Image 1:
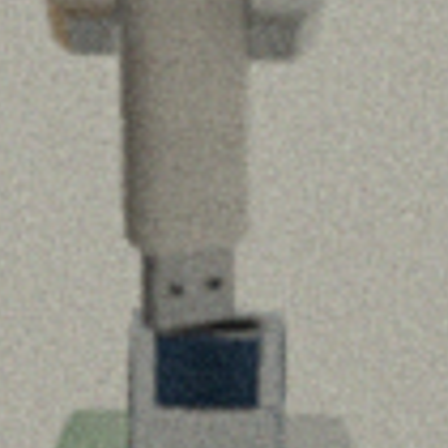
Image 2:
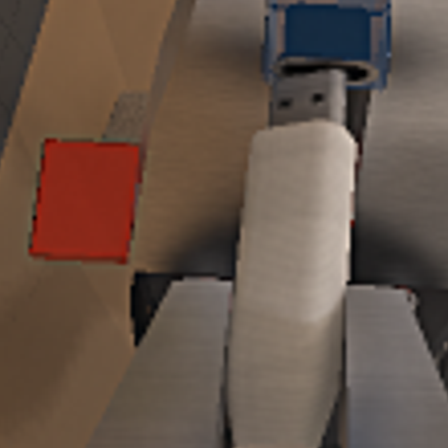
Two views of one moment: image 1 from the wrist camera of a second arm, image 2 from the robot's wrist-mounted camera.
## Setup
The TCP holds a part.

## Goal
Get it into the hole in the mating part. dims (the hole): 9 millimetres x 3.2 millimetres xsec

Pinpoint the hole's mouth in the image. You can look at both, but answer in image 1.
(207, 324)
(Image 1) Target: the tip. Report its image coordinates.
(189, 321)
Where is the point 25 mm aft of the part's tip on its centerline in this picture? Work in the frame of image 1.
(184, 22)
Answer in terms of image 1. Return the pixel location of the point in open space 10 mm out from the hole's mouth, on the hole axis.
(210, 209)
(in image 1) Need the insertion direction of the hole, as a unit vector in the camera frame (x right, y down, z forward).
[-0.01, 0.98, 0.21]
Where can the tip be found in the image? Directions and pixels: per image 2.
(309, 78)
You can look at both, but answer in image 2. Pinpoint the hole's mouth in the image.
(325, 71)
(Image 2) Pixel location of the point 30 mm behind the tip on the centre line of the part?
(283, 364)
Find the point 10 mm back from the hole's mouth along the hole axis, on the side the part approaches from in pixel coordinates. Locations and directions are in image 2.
(320, 160)
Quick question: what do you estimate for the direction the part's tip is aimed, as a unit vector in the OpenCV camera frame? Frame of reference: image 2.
[0.07, -0.80, 0.60]
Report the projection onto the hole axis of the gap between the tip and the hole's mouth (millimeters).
1 mm
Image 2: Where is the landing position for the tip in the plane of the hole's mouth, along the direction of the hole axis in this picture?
(309, 73)
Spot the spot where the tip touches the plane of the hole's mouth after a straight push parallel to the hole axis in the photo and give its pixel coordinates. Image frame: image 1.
(189, 327)
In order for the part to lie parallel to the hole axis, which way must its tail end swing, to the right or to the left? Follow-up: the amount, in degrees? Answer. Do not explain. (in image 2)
Right, 2°
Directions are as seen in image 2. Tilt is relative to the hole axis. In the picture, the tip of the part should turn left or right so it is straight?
left
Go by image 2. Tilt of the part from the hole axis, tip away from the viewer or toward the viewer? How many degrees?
Away, 2°
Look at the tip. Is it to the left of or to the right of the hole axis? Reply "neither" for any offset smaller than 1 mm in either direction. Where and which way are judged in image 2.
Left
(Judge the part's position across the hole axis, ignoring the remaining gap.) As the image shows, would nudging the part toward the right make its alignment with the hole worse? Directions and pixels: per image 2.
No
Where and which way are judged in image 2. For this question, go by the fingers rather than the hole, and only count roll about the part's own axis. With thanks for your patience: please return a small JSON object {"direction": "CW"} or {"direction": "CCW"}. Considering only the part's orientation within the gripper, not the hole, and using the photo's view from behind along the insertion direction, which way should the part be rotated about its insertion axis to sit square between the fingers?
{"direction": "CW"}
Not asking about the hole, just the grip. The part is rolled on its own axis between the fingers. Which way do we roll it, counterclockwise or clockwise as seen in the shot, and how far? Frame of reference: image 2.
Clockwise, 27°
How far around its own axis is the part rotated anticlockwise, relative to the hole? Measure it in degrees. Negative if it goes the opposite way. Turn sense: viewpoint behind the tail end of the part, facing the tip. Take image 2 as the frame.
+27
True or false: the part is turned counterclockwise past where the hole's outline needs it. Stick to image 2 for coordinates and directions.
True
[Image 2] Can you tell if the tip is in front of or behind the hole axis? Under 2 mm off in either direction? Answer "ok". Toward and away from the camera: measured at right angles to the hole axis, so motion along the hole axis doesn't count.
ok
